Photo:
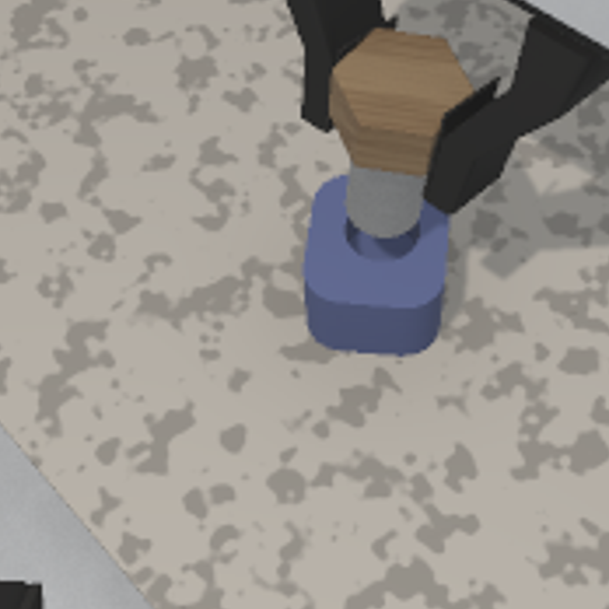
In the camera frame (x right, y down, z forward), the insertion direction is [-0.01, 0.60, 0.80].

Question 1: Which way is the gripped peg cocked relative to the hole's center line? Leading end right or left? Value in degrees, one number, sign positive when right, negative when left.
-4
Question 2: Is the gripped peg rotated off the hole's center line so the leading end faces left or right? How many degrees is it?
left, 4°
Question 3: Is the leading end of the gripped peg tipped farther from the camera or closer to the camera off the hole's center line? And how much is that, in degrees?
farther, 3°
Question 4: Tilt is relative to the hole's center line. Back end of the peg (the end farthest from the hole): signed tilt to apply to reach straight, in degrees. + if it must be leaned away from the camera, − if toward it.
3°
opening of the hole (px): (382, 230)
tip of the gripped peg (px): (383, 205)
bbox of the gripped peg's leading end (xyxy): [345, 173, 420, 237]
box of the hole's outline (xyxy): [344, 199, 420, 261]
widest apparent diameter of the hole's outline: 75 px
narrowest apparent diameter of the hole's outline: 62 px
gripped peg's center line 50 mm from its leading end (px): (402, 86)
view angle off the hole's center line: 35°
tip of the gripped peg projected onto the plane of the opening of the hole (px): (382, 229)
